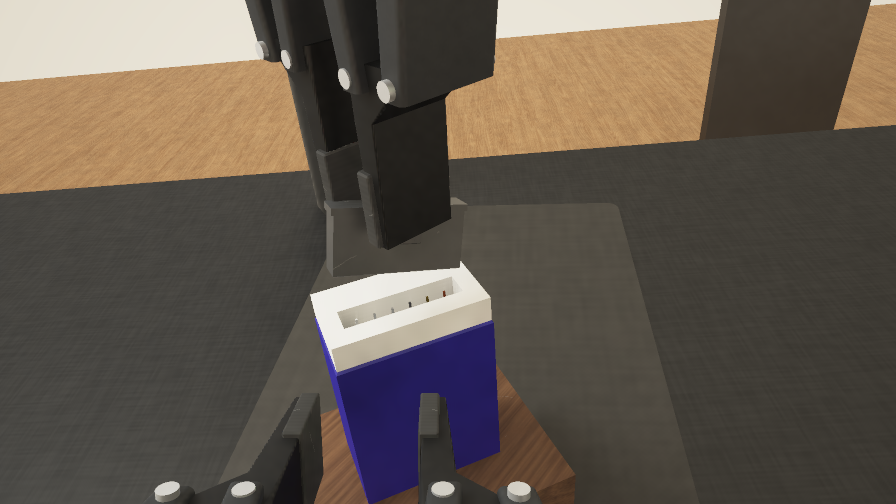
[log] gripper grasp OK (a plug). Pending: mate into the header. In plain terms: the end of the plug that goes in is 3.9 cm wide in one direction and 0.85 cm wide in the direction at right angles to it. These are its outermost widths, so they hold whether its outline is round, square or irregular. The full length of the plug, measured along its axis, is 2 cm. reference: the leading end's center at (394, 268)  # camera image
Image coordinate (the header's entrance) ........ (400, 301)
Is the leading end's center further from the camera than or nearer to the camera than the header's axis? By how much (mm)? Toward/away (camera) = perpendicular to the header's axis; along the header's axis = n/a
4.7 mm nearer
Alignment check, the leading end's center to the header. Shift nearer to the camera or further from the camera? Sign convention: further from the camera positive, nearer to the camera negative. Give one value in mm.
+4.7
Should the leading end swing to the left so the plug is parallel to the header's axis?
No
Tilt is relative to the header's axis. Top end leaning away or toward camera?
away
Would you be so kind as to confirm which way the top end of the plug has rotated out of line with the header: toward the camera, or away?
Away
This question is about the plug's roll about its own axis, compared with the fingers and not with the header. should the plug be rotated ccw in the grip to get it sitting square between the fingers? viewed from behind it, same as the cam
yes
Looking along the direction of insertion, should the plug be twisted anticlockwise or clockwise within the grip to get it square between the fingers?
anticlockwise
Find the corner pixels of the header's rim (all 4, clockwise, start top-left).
(336, 312), (451, 276), (463, 290), (344, 329)
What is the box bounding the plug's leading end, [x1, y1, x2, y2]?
[326, 259, 459, 278]
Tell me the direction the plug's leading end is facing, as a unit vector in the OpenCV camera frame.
[-0.07, 0.95, 0.31]
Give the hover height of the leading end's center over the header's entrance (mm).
16.2
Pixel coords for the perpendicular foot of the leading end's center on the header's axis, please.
(393, 259)
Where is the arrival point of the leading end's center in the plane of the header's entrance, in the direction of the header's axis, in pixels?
(401, 310)
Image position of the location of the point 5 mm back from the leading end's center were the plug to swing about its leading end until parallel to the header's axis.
(392, 254)
